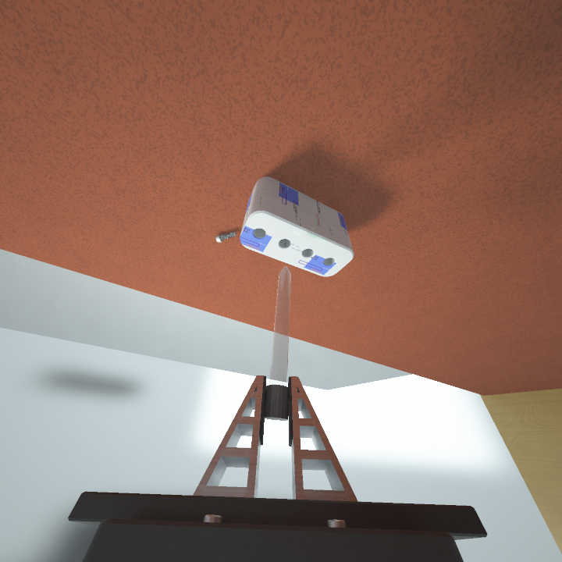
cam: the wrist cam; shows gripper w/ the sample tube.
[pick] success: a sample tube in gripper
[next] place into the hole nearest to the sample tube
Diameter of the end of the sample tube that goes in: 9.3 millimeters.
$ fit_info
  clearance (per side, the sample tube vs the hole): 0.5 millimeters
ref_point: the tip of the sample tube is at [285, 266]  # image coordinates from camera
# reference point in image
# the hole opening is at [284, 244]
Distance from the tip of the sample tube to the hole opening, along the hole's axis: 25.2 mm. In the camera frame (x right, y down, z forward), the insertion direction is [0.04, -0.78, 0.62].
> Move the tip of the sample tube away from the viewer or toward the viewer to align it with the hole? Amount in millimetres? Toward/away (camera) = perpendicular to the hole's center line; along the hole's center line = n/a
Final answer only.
toward, 1.0 mm

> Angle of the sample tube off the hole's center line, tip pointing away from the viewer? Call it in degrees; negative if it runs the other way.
2

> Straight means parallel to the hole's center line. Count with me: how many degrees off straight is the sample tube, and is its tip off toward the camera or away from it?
2 degrees, away from the camera.

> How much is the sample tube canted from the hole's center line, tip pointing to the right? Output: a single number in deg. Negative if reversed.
2
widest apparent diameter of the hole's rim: 12 px
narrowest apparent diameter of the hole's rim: 9 px
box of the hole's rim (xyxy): [278, 239, 290, 248]
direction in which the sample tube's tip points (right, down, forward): [0.08, -0.76, 0.64]
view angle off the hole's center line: 42 degrees
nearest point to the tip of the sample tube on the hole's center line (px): [284, 265]
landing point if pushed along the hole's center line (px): [286, 245]
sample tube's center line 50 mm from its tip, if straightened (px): [284, 326]
